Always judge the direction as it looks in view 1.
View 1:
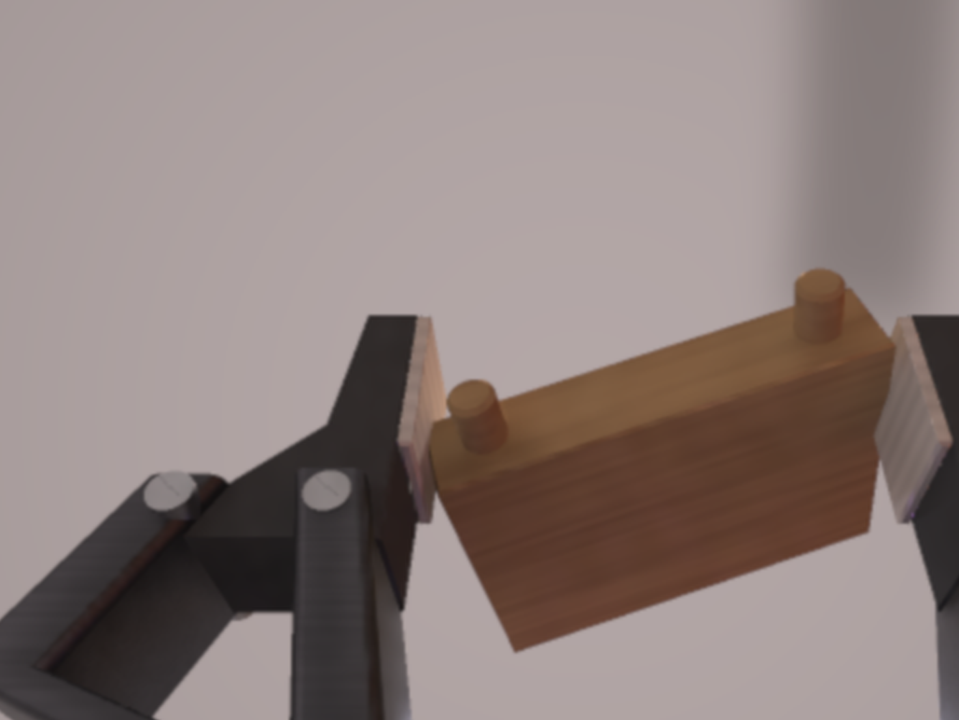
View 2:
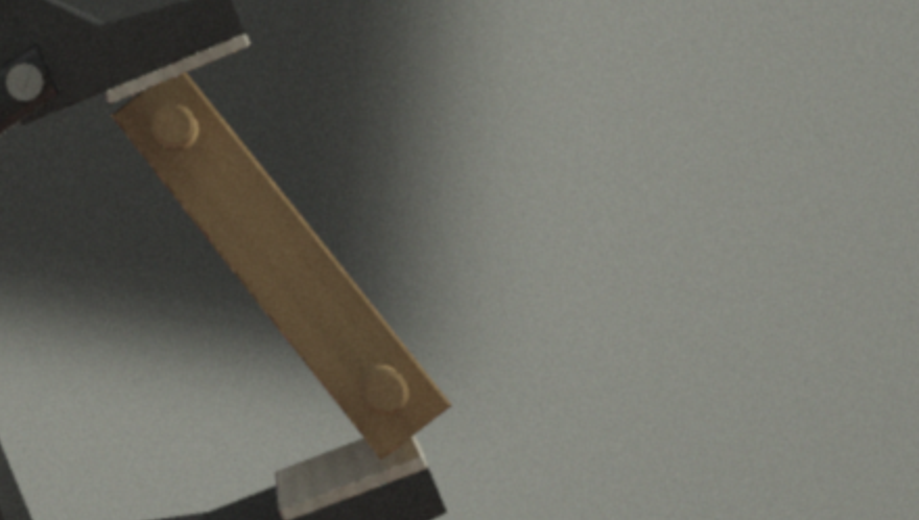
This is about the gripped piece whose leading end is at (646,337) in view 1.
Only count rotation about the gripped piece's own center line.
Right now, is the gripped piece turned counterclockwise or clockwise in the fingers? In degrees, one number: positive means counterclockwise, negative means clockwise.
16
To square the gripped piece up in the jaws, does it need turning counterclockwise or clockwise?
clockwise
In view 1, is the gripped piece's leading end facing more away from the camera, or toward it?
toward
